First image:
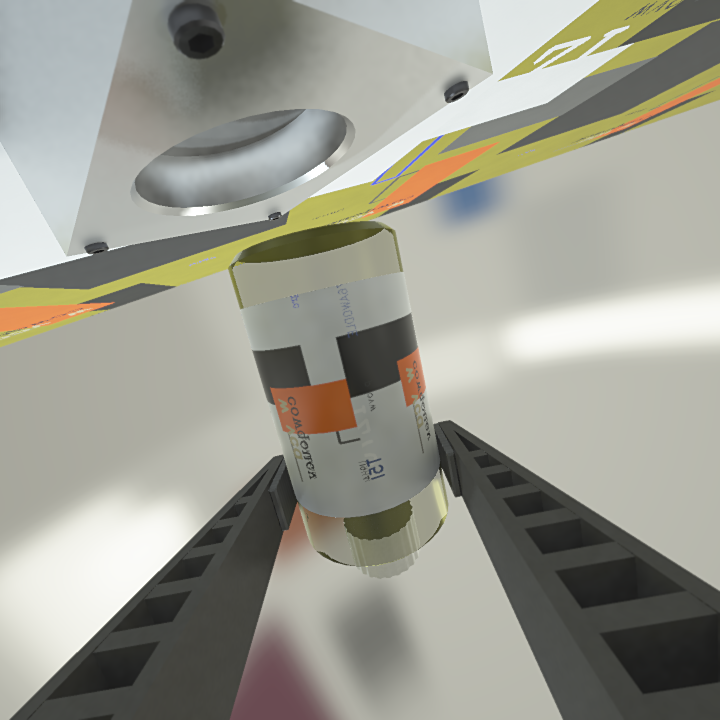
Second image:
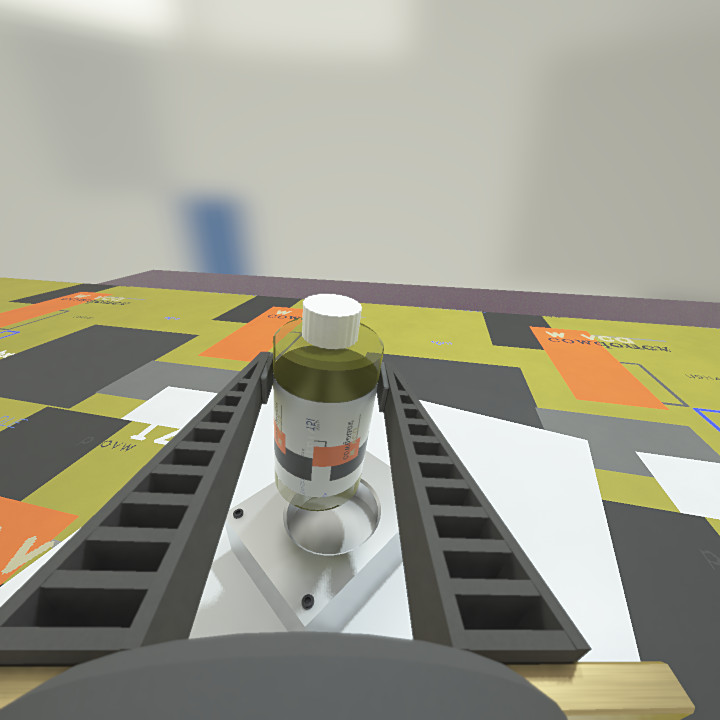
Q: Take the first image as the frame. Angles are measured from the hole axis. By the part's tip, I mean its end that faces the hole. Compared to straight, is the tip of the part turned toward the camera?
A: No
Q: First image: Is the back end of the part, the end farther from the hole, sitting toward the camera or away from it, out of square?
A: Toward the camera
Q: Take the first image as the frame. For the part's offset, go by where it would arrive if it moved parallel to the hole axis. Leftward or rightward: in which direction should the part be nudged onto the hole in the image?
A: Leftward
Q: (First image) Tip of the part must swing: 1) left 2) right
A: 1
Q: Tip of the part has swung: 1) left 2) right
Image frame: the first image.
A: 2
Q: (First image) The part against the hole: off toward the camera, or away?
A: away
